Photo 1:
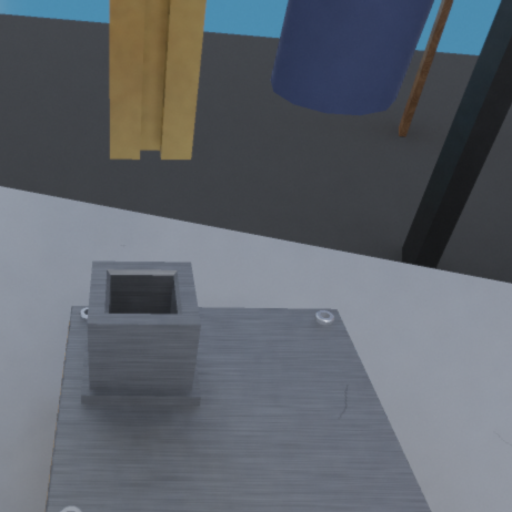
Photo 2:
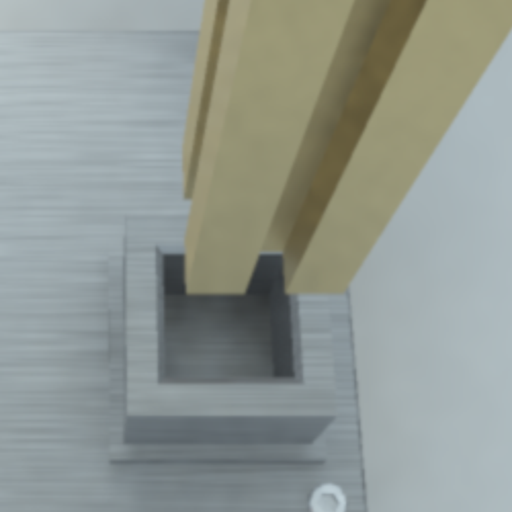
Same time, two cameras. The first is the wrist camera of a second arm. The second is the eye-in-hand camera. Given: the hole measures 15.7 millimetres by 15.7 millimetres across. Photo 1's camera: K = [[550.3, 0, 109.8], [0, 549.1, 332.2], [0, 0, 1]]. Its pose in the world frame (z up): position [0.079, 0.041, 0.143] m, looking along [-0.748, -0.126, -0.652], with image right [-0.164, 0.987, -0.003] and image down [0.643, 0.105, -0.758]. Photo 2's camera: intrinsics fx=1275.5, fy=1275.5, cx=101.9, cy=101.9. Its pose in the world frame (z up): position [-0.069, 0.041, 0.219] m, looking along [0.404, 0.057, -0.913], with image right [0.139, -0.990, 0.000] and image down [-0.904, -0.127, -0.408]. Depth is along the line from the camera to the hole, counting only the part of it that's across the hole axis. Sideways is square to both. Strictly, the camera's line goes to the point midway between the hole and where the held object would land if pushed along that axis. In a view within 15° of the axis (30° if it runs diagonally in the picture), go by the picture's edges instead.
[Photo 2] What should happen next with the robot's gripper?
It's lined up and straight, so push it straight in.
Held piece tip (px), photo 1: [149, 143]
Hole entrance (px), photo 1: [142, 290]
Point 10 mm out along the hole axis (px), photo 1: [144, 254]
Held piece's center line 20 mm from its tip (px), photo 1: [154, 29]
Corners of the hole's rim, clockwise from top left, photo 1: [110, 271], [173, 272], [178, 311], [108, 310]
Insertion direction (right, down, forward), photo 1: [0.00, 0.76, 0.65]
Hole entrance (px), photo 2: [228, 312]
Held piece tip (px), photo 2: [260, 218]
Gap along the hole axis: 35.6 mm
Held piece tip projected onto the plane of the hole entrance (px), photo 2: [228, 312]
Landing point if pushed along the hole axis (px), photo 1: [142, 290]
